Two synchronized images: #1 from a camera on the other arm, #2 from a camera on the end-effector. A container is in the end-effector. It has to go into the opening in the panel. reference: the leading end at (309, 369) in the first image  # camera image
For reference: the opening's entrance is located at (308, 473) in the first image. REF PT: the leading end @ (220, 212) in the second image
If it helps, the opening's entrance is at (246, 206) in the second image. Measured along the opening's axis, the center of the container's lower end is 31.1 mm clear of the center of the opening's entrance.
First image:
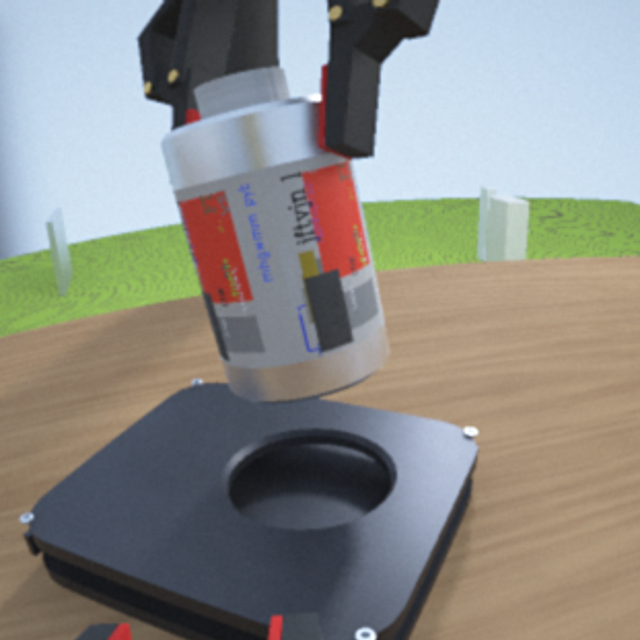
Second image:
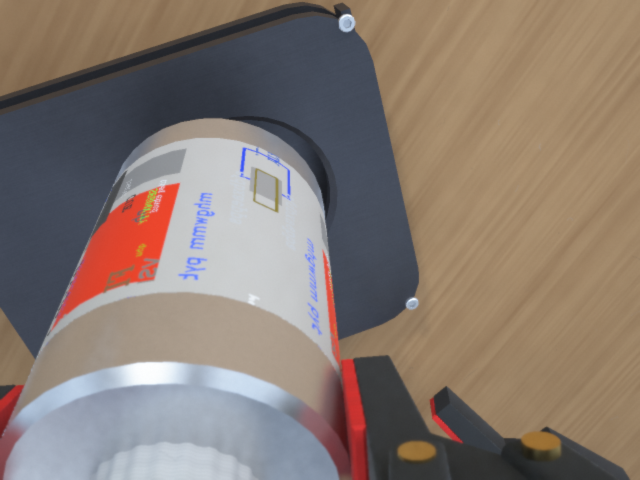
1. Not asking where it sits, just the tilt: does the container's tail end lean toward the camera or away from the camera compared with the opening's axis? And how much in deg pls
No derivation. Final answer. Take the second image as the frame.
away, 2°
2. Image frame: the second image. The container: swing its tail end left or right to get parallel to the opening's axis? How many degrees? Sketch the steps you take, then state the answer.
Leading end at (220, 212)
50 mm back along its center line: (201, 335)
If it were straight, that would be at (242, 321)
The difference has a component of 43.4 px left
At about 4.85 px/mm, that's 43.4 / 4.85 = 8.9 mm
Its tail end leans asin(8.9 / 50) = 10° that way, so its leading end points right
Answer: right, 10°
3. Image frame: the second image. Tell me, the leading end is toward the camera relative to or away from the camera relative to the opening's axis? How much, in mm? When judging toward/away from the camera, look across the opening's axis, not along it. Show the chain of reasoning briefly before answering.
The second image: leading end at (220, 212), opening at (246, 206)
The first image: leading end at (309, 369), opening at (308, 473)
Let g be the gap along the axis, d the offset away from the second image's camera, and s the offset to the right in the second image
s ≈ -7.9 mm
In the second image it looks -0.3 mm out along the axis: 0.46 g + 0.88 d + 0.03 s = -0.3
In the first image it looks 35.8 mm out along the axis: 0.83 g - 0.46 d - 0.32 s = 35.8
Solving: g = 31.1 mm, d = -16.3 mm
Answer: toward, 16.3 mm
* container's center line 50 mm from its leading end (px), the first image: (276, 230)
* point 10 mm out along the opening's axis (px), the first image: (307, 448)
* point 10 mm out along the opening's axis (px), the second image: (250, 220)
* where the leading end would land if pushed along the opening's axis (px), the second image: (210, 166)
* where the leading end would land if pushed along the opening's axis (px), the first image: (314, 445)
